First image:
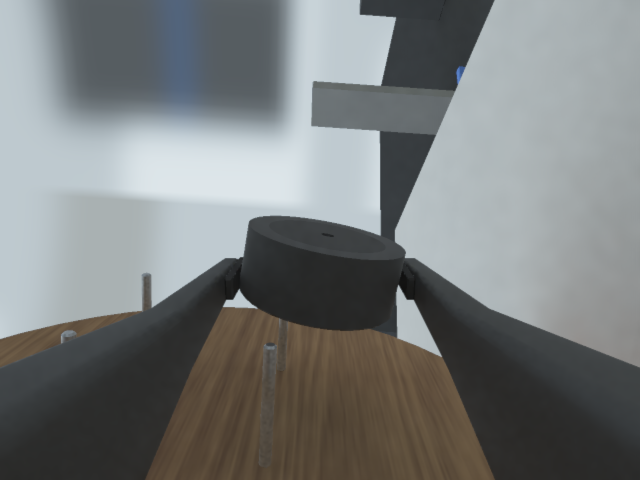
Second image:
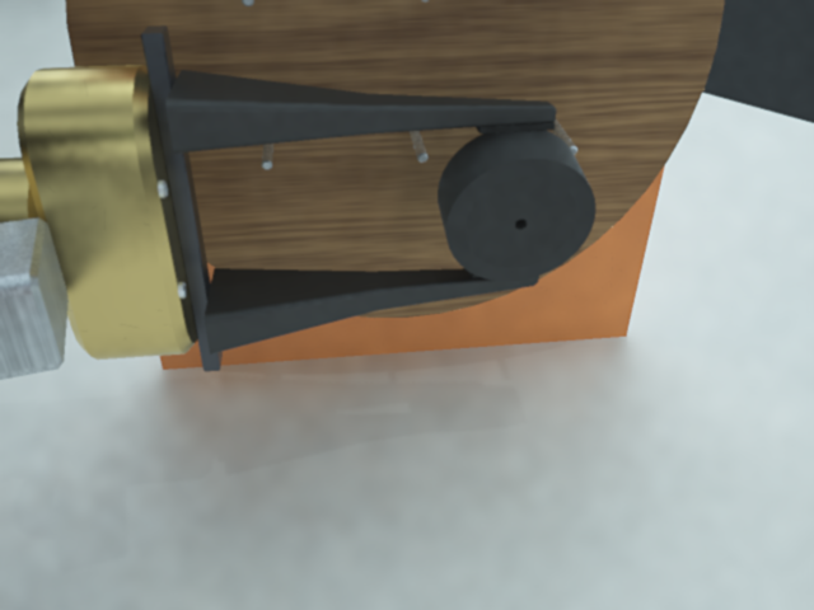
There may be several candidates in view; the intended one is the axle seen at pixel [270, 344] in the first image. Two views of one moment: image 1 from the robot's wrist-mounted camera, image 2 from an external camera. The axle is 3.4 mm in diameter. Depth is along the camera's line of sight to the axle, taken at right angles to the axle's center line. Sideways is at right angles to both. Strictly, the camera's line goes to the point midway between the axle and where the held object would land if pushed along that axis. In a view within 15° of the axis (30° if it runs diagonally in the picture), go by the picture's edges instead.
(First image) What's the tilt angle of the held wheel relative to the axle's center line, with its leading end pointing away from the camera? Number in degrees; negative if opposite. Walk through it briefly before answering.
If it were straight, the held wheel would be seen about 70° from end-on
It's seen about 70° from end-on
Its back end leans 70 - 70 = 0°
So: 0
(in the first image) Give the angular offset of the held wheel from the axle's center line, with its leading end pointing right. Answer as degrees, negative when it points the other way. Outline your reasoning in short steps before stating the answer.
Leading end at (315, 297)
20 mm back along its center line: (327, 236)
If it were straight, that would be at (319, 235)
The difference has a component of 7.8 px right
At about 3.25 px/mm, that's 7.8 / 3.25 = 2.4 mm
Its back end leans asin(2.4 / 20) = 7° that way, so its leading end points left
So: -7
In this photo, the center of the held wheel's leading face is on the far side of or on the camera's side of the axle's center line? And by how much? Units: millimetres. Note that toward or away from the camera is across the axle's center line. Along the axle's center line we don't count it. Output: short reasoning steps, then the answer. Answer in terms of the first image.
The first image: leading end at (315, 297), axle at (270, 344)
The second image: leading end at (507, 188), axle at (422, 158)
Let g be the gap along the axis, d the offset away from the first image's camera, and s the offset to the right in the first image
s ≈ 11.9 mm
In the first image it looks 14.8 mm out along the axis: 0.9 g + 0.44 d - 0.03 s = 14.8
In the second image it looks 24.3 mm across the axis (right is positive): 0.97 d - 0.26 s = 24.3
Solving: g = 3.0 mm, d = 28.2 mm
So: Far side, 28.2 mm
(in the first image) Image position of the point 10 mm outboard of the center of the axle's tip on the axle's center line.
(272, 307)
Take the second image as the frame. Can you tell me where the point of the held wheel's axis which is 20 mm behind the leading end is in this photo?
(520, 223)
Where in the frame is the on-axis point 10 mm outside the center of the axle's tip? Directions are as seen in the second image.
(427, 171)
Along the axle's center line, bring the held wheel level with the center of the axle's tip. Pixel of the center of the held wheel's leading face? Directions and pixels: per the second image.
(505, 184)
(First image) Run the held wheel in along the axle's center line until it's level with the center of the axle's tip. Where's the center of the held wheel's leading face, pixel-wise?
(314, 306)
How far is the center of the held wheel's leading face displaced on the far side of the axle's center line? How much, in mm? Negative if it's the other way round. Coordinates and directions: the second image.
21.2
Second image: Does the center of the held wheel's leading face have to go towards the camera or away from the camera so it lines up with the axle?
Towards
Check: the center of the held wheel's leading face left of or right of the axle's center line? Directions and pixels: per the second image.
Right
